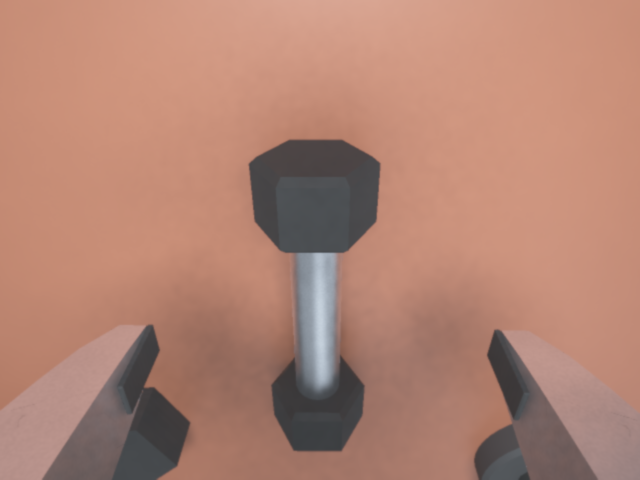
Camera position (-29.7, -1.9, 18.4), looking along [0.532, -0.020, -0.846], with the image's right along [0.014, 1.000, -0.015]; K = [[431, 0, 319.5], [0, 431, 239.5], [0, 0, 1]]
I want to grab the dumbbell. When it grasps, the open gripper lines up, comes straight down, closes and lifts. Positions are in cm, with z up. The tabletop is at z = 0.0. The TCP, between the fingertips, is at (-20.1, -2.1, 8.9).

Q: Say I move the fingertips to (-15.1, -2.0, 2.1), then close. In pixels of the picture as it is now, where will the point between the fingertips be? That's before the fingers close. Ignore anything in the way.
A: (326, 311)

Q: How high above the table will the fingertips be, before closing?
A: 2.1 cm

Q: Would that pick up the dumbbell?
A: Yes.

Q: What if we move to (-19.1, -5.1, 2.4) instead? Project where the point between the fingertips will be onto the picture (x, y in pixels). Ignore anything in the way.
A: (257, 250)

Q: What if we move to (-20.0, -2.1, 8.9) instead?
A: (323, 342)

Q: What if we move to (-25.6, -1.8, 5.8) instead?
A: (331, 128)

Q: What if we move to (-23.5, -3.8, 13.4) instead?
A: (219, 386)

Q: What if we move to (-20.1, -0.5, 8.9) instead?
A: (374, 339)

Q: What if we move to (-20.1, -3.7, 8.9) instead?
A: (271, 339)
